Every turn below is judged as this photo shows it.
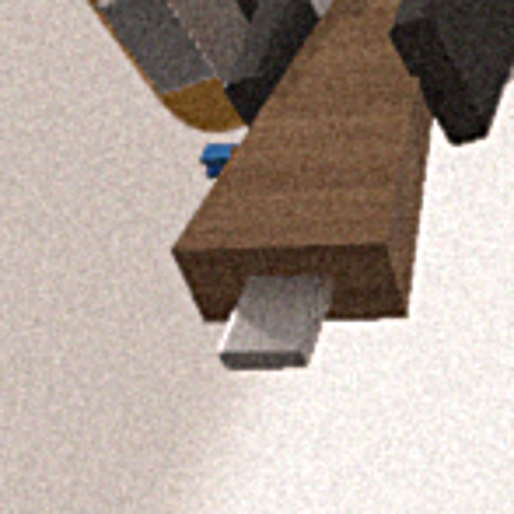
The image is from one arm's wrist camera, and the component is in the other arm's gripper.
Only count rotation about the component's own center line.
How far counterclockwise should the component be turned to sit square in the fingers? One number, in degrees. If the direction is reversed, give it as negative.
15.3
